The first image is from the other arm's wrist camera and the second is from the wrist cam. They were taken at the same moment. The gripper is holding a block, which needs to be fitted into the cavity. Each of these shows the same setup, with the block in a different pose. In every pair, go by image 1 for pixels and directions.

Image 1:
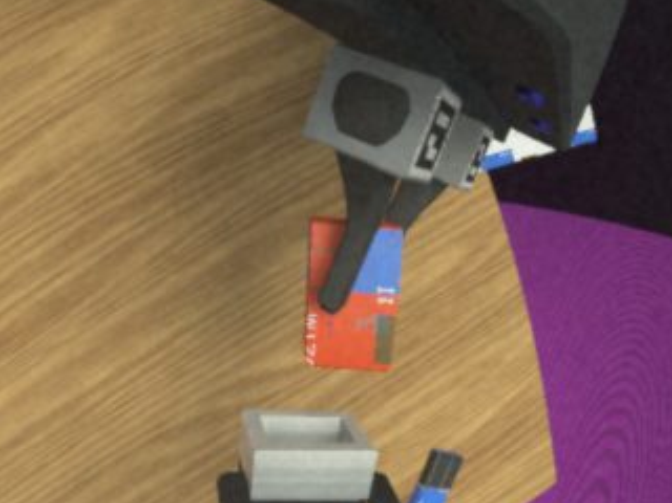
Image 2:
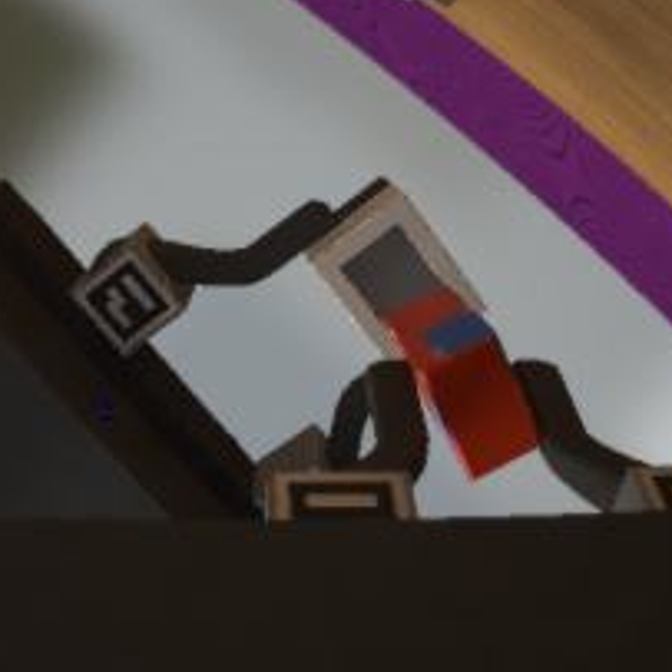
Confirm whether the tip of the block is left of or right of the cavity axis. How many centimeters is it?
right, 0.7 cm
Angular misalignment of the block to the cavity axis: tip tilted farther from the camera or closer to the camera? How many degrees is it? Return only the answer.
closer, 1°
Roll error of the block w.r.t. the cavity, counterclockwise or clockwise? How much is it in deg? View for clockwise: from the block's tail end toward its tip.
clockwise, 11°
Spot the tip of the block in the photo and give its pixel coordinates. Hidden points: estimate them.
(344, 361)

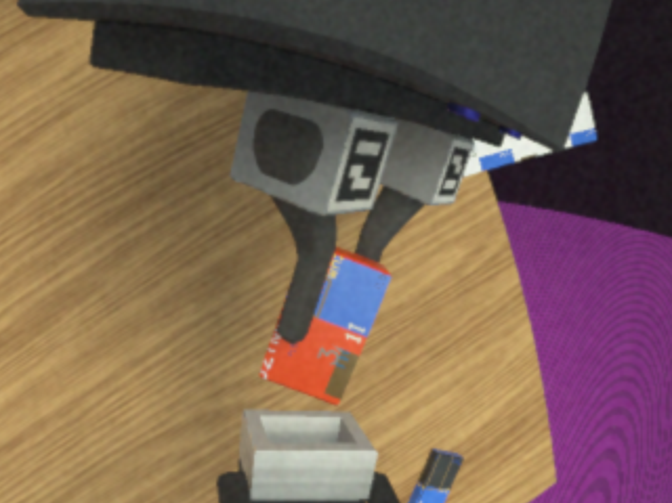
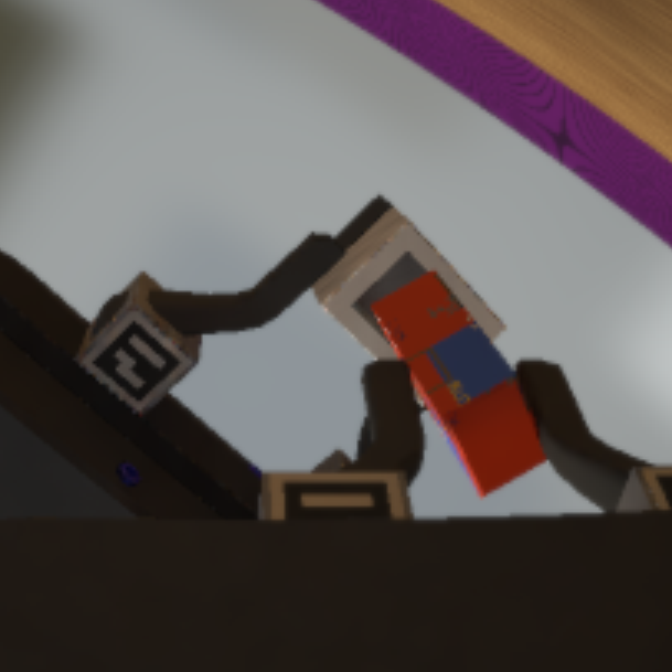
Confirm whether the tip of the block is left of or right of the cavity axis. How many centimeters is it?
left, 0.3 cm
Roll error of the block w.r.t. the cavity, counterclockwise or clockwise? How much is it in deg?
clockwise, 15°
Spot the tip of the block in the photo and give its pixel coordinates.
(299, 383)

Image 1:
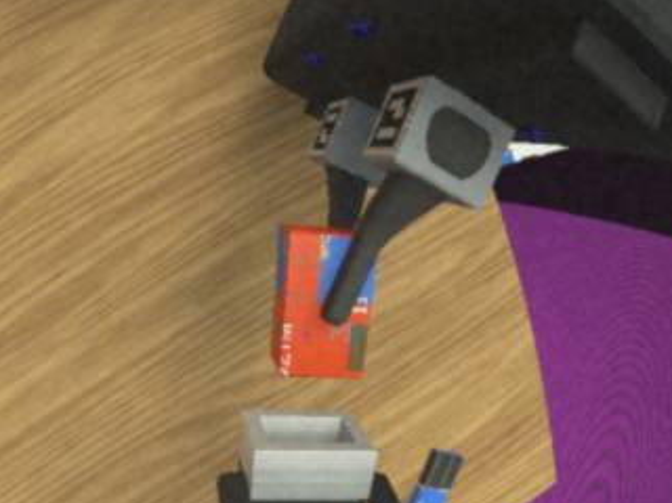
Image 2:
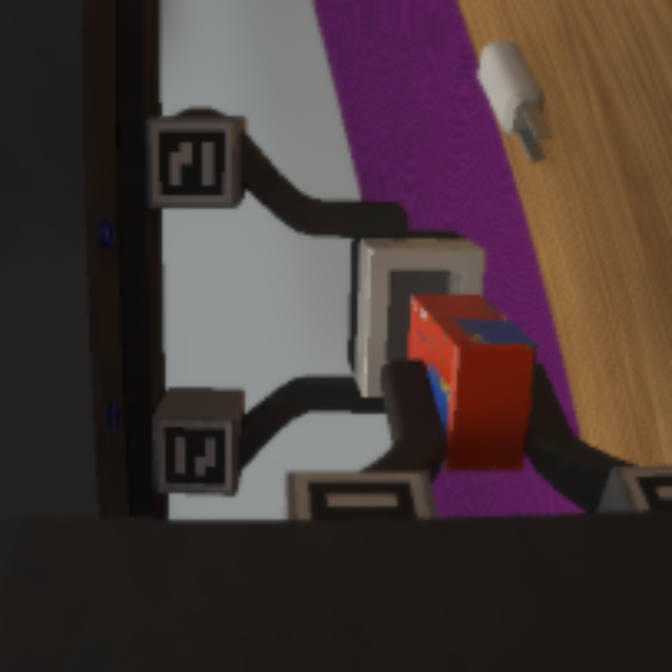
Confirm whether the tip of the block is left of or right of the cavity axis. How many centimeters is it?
0.0 cm
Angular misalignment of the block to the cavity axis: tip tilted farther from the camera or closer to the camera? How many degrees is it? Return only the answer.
0°
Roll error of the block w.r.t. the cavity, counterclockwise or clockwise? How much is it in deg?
0°
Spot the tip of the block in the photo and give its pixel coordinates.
(314, 369)
